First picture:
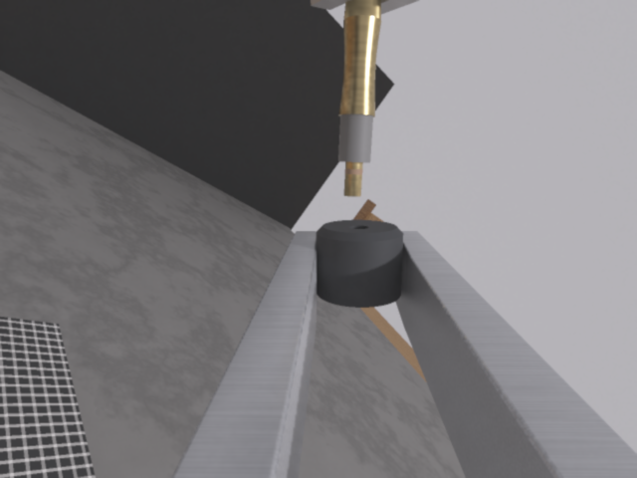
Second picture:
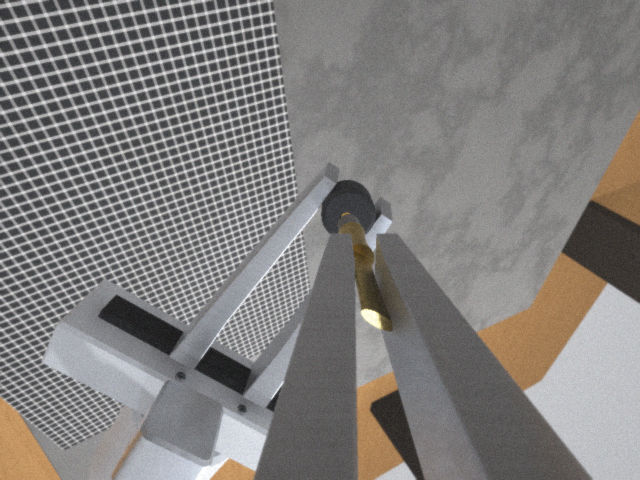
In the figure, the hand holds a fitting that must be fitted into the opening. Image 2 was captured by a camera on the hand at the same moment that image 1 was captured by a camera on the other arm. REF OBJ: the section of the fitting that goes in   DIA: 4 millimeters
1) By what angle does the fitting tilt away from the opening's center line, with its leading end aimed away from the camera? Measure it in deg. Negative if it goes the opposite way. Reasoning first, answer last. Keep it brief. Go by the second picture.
If it were straight, the fitting would be seen about 17° from end-on
It's seen about 18° from end-on
Its tail end leans 18 - 17 = 1° further from the camera, so its leading end points nearer to the camera
=> -1
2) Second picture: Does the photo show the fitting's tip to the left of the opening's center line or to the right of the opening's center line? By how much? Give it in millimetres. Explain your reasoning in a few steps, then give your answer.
Leading end at (346, 217), opening at (345, 219)
Gap along the axis ≈ 6.9 mm
Pushed straight in, it lands at (345, 212)
Its miss has a component of 1.3 px to the right
Scale that way ≈ 2.71 px/mm
Offset = 1.3 / 2.71 = 0.5 mm
=> 0.5 mm right
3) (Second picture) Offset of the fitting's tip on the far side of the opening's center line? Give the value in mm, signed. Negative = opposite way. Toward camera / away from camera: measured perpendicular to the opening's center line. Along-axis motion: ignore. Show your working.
The second picture: leading end at (346, 217), opening at (345, 219)
The first picture: leading end at (352, 196), opening at (358, 227)
Let g be the gap along the axis, d the offset away from the second picture's camera, and s the offset to the right in the second picture
s ≈ 0.5 mm
In the second picture it looks -0.5 mm out along the axis: 0.29 g + 0.96 d - 0.01 s = -0.5
In the first picture it looks 7.2 mm out along the axis: 0.98 g - 0.12 d + 0.13 s = 7.2
Solving: g = 7.0 mm, d = -2.6 mm
=> -2.6
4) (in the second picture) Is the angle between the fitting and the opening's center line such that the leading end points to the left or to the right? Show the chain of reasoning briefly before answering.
Leading end at (346, 217)
50 mm back along its center line: (365, 278)
If it were straight, that would be at (354, 277)
The difference has a component of 10.7 px to the right
At about 4.19 px/mm, that's 10.7 / 4.19 = 2.6 mm
Its tail end leans asin(2.6 / 50) = 3° that way, so its leading end points to the left
=> Left
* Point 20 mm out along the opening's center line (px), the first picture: (360, 138)
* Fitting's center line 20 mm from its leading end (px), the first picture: (357, 106)
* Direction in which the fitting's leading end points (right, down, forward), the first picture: [-0.04, 0.98, 0.19]
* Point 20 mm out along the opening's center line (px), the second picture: (347, 237)
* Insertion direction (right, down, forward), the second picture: [0.02, -0.34, 0.94]
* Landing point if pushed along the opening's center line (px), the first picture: (351, 225)
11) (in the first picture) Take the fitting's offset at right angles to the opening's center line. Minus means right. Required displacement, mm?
-1.6 mm
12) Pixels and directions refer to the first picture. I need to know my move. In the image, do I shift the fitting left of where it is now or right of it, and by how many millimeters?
Right of it, 1.6 mm
